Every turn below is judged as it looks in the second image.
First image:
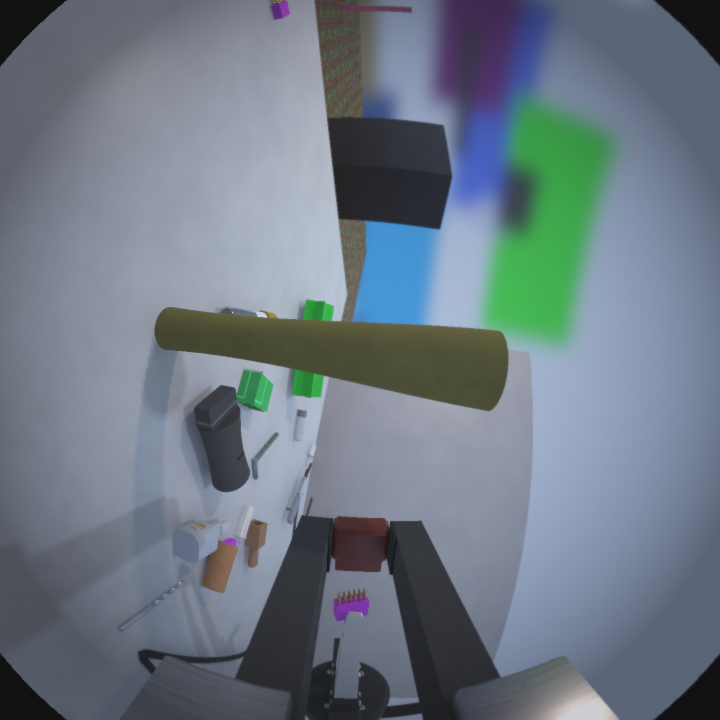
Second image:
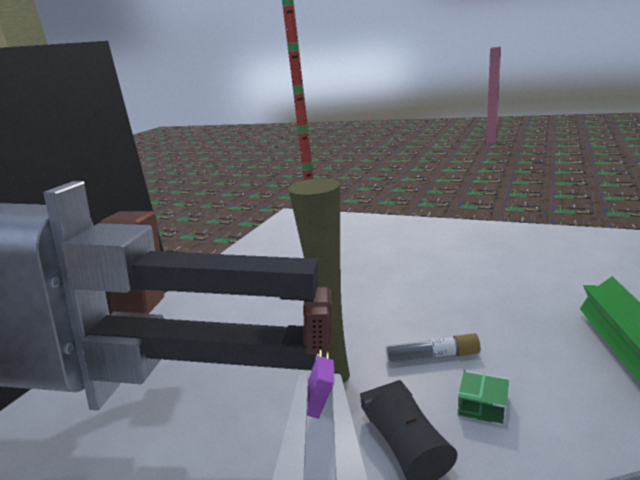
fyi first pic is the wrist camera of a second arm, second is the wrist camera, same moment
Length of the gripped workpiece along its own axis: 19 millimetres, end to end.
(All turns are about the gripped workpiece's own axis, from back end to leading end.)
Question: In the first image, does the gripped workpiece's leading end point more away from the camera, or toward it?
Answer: Toward

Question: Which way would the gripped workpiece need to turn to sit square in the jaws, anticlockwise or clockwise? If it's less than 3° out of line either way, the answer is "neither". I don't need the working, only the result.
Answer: Anticlockwise
